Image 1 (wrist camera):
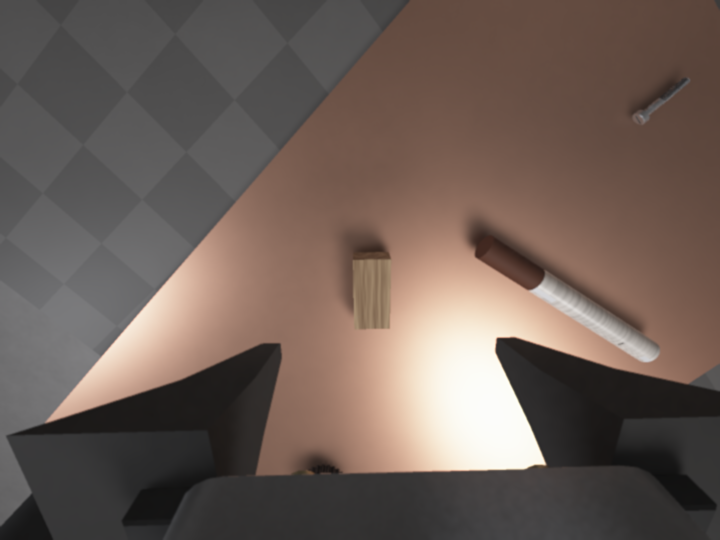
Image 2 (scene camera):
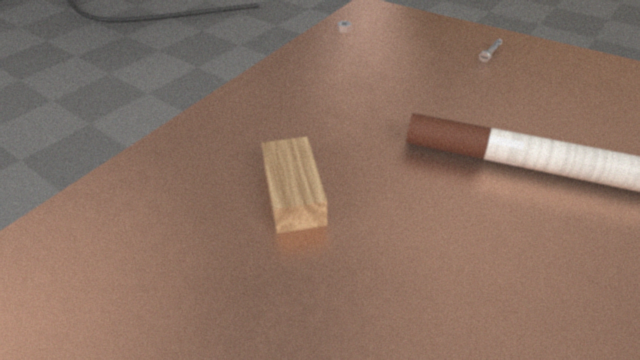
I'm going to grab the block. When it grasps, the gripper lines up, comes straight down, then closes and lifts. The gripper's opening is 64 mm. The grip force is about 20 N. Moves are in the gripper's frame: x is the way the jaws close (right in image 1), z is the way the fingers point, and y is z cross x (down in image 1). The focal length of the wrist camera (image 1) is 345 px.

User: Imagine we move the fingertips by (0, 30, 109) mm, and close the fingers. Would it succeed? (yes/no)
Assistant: yes
